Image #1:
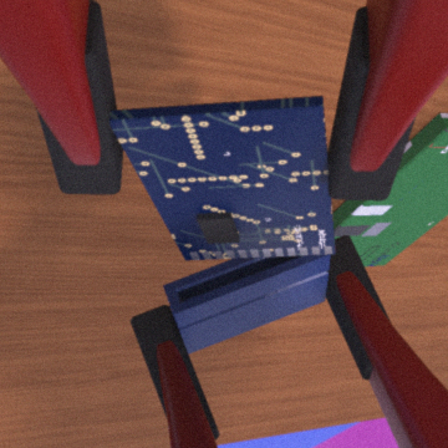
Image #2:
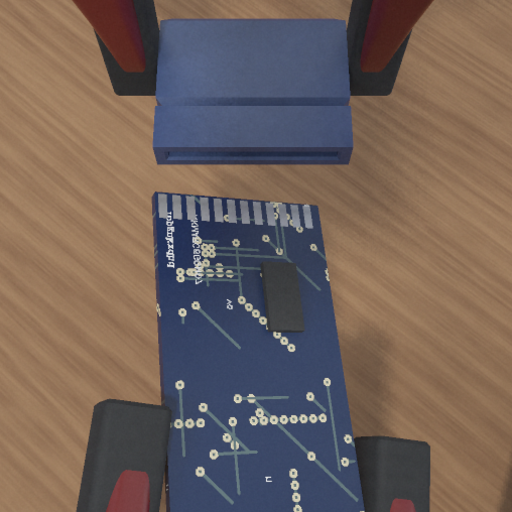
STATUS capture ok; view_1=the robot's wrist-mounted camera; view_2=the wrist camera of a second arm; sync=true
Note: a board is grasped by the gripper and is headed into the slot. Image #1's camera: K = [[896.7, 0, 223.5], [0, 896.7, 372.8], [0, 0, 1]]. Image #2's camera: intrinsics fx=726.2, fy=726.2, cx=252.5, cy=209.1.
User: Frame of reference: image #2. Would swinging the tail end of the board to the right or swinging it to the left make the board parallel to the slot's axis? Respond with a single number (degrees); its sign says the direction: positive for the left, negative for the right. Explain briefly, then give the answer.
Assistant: Tip at (237, 200)
30 mm back along its center line: (259, 413)
If it were straight, that would be at (236, 415)
The difference has a component of 23.6 px to the right
At about 7.86 px/mm, that's 23.6 / 7.86 = 3.0 mm
Its tail end leans asin(3.0 / 30) = 6° that way, so its tip points to the left
So: +6

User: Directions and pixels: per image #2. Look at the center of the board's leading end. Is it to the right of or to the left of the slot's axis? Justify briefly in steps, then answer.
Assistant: Tip at (237, 200), slot at (252, 156)
Gap along the axis ≈ 7.8 mm
Pushed straight in, it lands at (238, 152)
Its miss has a component of 14.7 px to the left
Scale that way ≈ 6.71 px/mm
Offset = 14.7 / 6.71 = 2.2 mm
So: left

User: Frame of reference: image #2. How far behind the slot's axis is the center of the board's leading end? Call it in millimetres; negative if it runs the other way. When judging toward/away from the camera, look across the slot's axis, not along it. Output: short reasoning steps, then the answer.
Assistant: Image #2: tip at (237, 200), slot at (252, 156)
Image #1: tip at (259, 253), slot at (246, 269)
Let g be the gap along the axis, d the offset away from image #2's camera, and s the offset to the right in image #2
s ≈ -2.2 mm
In image #2 it looks 6.4 mm out along the axis: 0.89 g + 0.46 d + 0.01 s = 6.4
In image #1 it looks 2.5 mm out along the axis: 0.4 g + 0.89 d - 0.24 s = 2.5
Solving: g = 7.9 mm, d = -1.3 mm
So: -1.3

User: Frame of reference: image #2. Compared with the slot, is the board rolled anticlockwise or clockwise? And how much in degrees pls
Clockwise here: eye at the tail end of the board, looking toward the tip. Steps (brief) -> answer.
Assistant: Across its tip, its midline runs from (153, 193) to (315, 206)
Matched to the slot, that would run from (150, 208) to (324, 192)
So it's rolled about 22° clockwise
So: 22 degrees clockwise

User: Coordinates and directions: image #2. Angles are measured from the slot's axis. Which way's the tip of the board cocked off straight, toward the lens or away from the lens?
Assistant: Away

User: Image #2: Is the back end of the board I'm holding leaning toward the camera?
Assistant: Yes.

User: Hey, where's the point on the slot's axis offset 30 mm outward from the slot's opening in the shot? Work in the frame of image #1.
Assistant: (237, 186)

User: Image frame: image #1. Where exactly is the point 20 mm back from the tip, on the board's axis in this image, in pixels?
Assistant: (244, 205)

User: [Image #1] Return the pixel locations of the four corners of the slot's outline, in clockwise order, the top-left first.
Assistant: (177, 290), (311, 239), (315, 248), (180, 300)

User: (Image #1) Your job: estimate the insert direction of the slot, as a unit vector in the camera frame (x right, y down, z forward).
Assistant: [0.07, 0.29, 0.96]

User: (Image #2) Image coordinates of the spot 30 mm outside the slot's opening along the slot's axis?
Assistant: (252, 356)

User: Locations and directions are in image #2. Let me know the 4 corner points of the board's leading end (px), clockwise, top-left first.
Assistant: (154, 190), (317, 204), (313, 209), (151, 196)

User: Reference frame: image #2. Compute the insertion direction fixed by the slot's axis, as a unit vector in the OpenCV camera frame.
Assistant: [0.00, -0.92, 0.39]

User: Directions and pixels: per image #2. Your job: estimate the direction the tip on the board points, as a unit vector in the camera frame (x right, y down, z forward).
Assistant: [-0.10, -0.90, 0.42]

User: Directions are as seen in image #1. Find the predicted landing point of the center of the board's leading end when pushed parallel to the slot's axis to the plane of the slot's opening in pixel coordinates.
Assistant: (260, 271)

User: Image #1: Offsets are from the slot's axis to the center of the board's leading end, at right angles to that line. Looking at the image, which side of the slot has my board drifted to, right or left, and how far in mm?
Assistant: Right, 2.5 mm

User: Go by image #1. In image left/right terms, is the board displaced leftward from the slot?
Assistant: No
